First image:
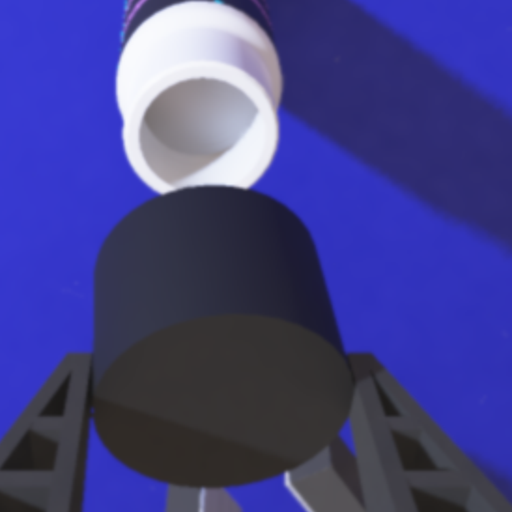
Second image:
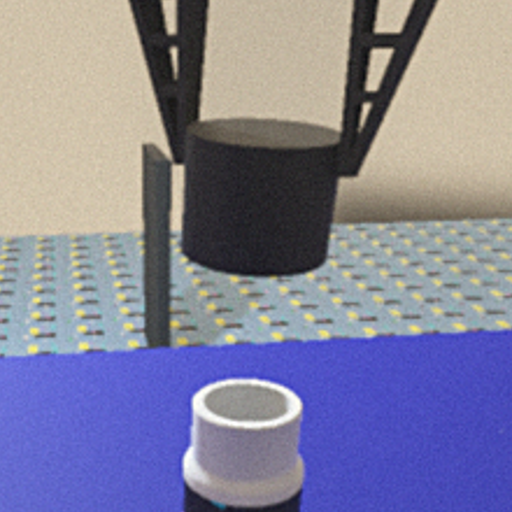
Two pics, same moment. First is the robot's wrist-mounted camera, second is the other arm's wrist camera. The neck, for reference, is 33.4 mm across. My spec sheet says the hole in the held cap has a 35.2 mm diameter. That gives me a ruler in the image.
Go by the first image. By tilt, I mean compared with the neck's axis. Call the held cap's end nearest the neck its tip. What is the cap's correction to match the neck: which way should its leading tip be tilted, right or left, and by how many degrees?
Right, 3 degrees
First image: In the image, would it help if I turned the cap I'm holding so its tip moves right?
Yes
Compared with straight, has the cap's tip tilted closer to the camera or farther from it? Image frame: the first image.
Closer to the camera.
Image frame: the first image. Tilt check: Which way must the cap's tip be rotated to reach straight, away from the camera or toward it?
The tip must be rotated 3° away from the camera.
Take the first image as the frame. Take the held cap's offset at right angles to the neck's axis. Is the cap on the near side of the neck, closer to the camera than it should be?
No
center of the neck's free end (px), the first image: [201, 138]
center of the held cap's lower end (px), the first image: [206, 278]
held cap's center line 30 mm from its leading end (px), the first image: [222, 404]
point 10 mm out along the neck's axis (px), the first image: [202, 161]
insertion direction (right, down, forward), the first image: [0.00, -0.70, 0.72]
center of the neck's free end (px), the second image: [247, 401]
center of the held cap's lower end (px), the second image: [253, 252]
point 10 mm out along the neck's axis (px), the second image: [249, 372]
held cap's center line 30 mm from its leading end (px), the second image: [264, 136]
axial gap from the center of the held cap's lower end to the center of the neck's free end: 46.9 mm
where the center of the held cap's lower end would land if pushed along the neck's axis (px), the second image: [244, 404]
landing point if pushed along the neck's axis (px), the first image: [200, 146]
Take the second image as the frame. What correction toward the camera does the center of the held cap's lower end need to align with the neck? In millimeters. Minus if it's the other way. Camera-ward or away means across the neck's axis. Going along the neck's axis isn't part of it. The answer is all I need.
-1.9
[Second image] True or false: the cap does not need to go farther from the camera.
False
